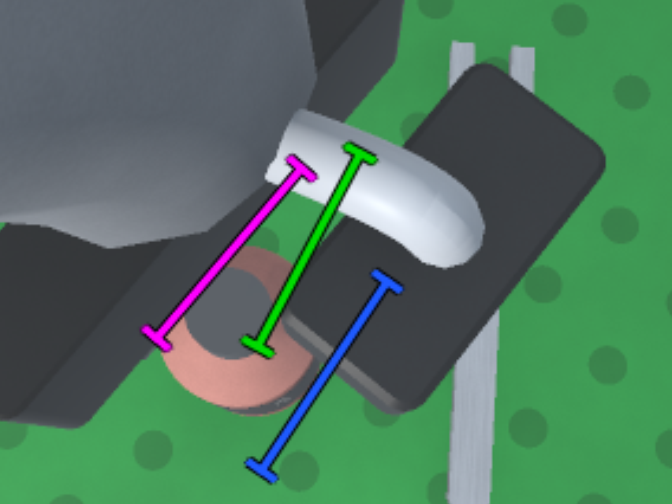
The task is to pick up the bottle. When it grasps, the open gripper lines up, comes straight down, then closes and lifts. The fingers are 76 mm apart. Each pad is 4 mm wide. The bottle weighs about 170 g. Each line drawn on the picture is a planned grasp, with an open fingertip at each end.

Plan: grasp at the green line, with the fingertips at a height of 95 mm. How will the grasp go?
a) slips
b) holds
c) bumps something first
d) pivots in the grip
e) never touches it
c
